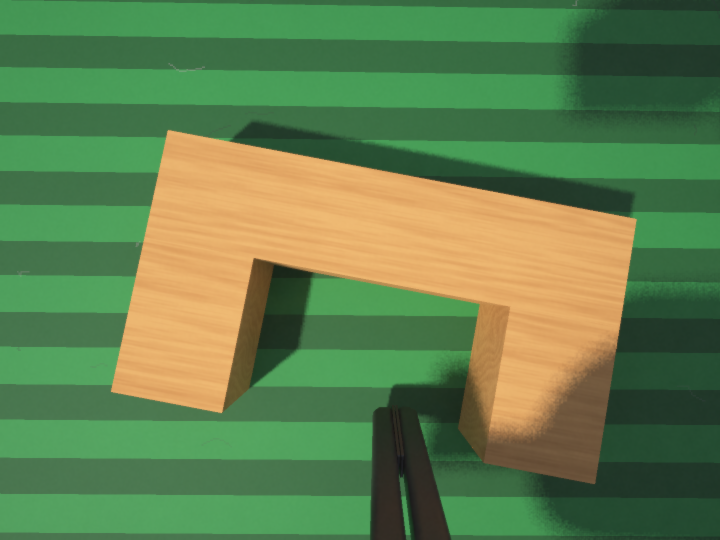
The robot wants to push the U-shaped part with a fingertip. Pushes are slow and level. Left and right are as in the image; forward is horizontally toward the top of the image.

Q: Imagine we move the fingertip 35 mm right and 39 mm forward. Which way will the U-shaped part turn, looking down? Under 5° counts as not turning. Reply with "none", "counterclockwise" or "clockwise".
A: counterclockwise

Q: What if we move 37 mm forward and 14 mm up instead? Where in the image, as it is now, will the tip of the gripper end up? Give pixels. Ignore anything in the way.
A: (398, 275)
